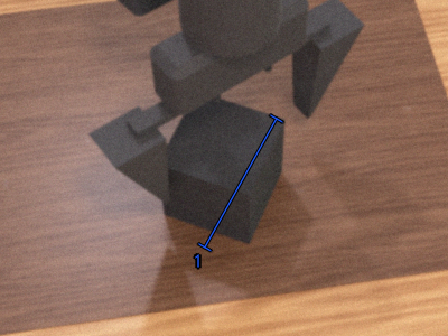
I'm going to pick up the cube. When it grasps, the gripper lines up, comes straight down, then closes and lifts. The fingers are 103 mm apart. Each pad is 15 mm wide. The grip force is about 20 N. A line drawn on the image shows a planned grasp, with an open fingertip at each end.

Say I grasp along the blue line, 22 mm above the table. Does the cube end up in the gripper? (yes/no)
yes
